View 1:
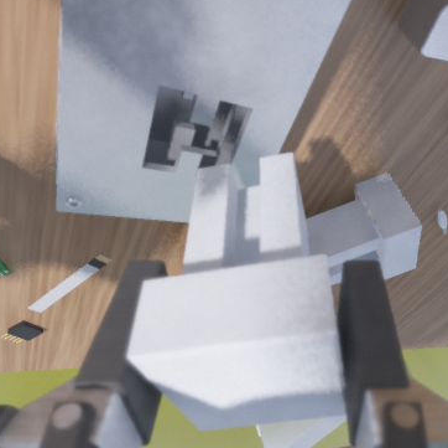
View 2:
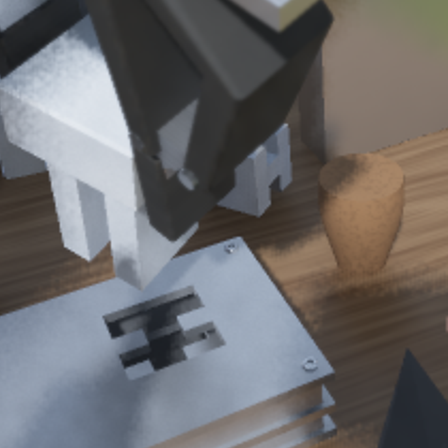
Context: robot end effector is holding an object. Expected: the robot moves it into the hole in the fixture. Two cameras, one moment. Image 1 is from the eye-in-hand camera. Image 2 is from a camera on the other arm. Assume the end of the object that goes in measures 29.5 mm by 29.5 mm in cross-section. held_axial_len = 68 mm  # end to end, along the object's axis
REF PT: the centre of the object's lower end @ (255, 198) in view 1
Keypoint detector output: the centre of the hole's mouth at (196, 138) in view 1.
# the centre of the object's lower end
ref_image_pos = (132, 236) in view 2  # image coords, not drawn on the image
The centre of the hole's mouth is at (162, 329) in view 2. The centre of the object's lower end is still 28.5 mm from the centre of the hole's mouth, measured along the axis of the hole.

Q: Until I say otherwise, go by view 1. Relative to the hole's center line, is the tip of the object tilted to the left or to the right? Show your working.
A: Tip at (255, 198)
50 mm back along its center line: (254, 326)
If it were straight, that would be at (304, 327)
The difference has a component of 46.1 px to the left
At about 3.83 px/mm, that's 46.1 / 3.83 = 12.0 mm
Its rear end leans asin(12.0 / 50) = 14° that way, so its tip points to the right
Final answer: right

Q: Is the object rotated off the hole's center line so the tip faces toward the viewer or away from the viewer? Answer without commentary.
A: away

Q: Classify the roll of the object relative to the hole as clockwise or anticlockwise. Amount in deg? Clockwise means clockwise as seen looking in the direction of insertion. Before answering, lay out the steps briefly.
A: Across its tip, its midline runs from (212, 205) to (300, 191)
Matched to the hole, that would run from (212, 184) to (296, 211)
So it's rolled about 34° anticlockwise
Final answer: 34° anticlockwise

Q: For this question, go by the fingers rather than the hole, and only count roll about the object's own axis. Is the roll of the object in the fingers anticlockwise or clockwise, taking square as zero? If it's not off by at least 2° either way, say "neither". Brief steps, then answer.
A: Across its tip, its midline runs from (212, 205) to (300, 191)
Square in the fingers, that would run from (211, 199) to (300, 197)
So it's rolled about 10° anticlockwise
Final answer: anticlockwise

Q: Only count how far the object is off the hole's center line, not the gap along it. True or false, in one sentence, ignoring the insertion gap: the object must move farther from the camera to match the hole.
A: False, it must not move farther from the camera.
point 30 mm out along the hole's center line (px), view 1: (214, 198)
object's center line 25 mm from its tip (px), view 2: (127, 184)
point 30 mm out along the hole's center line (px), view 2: (148, 258)
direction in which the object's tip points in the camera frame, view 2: [-0.09, 0.63, 0.77]
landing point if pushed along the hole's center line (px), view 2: (147, 303)
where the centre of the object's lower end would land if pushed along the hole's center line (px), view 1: (235, 144)

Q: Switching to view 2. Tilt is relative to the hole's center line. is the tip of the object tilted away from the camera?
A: yes

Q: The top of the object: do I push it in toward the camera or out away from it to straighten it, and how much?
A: Out away from the camera, 15 degrees
